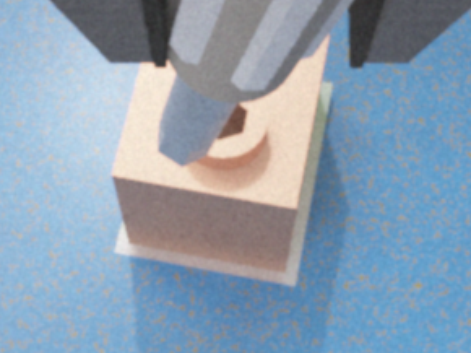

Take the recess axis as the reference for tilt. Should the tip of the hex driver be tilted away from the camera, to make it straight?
No
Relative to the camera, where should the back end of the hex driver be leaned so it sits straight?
Away from the camera
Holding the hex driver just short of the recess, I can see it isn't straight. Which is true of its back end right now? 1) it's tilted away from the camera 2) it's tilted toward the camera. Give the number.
2
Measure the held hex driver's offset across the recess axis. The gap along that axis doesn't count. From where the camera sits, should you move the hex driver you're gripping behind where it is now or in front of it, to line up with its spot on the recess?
Behind
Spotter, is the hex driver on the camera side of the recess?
Yes
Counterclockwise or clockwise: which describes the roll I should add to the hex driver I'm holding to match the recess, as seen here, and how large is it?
Clockwise, 11.6°.
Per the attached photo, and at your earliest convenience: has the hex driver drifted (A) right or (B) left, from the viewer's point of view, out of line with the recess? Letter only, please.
B
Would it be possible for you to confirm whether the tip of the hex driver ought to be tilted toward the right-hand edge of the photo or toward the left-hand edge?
It ought to be tilted toward the right-hand edge.
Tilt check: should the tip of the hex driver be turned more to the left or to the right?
right
